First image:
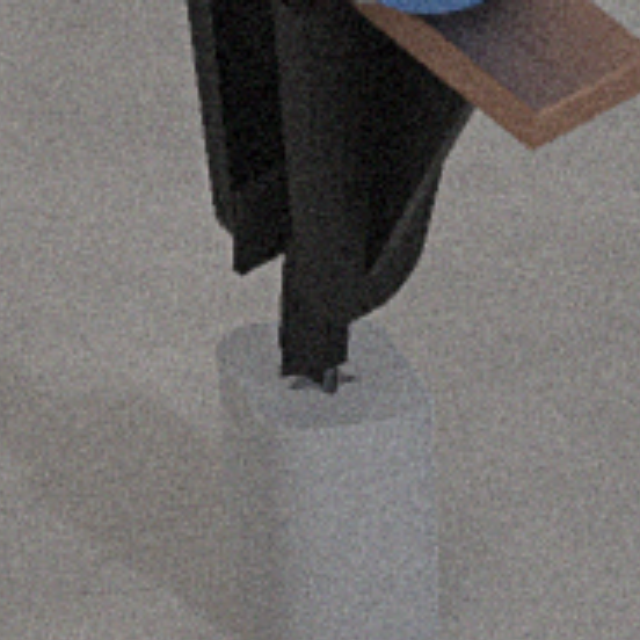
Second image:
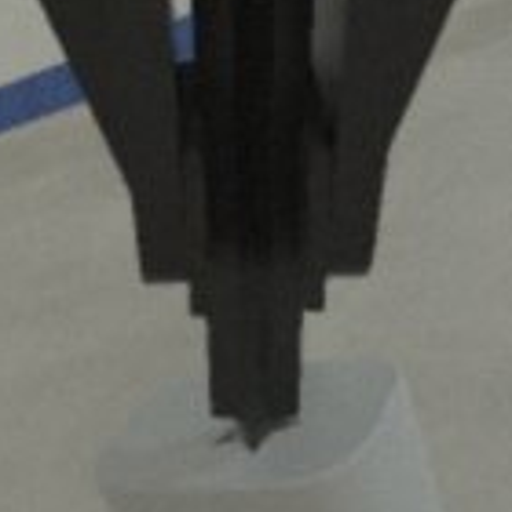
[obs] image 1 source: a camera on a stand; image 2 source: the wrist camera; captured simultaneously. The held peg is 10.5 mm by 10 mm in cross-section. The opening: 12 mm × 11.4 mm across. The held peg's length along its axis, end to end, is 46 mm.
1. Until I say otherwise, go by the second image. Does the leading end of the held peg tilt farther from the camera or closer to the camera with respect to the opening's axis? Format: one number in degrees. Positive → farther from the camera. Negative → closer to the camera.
12

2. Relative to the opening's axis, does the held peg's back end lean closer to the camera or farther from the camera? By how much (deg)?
closer, 12 deg
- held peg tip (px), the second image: (254, 409)
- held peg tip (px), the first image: (309, 363)
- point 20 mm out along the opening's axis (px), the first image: (315, 253)
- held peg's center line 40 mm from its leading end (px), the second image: (252, 42)
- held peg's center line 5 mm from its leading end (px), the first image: (310, 339)
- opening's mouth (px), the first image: (321, 378)
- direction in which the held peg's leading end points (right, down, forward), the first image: [-0.16, 0.57, 0.80]
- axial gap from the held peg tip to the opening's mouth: 3.6 mm
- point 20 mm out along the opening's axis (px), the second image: (199, 274)
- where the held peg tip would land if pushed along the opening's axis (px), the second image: (264, 434)

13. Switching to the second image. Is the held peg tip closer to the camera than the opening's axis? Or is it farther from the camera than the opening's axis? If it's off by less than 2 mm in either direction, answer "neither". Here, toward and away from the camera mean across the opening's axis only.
closer
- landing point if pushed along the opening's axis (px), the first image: (310, 385)
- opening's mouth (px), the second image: (258, 425)

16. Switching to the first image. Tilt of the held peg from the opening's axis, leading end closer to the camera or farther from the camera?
farther
